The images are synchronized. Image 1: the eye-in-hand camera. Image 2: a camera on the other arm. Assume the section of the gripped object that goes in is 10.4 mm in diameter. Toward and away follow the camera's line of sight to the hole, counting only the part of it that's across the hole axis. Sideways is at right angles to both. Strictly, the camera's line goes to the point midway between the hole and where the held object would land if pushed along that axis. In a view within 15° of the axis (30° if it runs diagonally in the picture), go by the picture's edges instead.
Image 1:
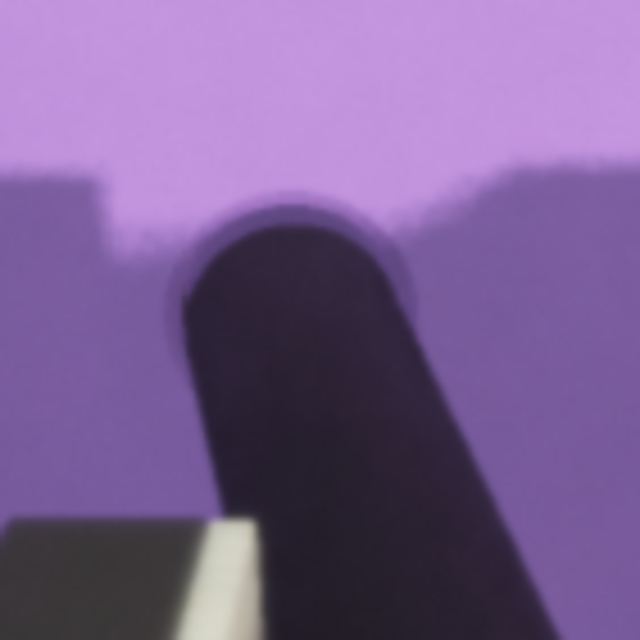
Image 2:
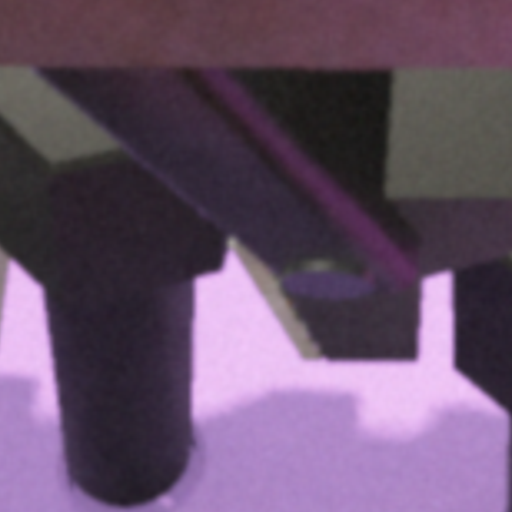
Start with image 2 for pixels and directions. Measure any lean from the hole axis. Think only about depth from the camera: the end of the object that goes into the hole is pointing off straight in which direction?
Away from the camera

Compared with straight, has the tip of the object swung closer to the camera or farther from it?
farther

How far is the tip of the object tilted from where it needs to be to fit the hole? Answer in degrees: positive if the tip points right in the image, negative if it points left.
-3.8°

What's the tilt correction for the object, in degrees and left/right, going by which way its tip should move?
3.8° right

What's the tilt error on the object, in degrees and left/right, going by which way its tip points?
3.8° left
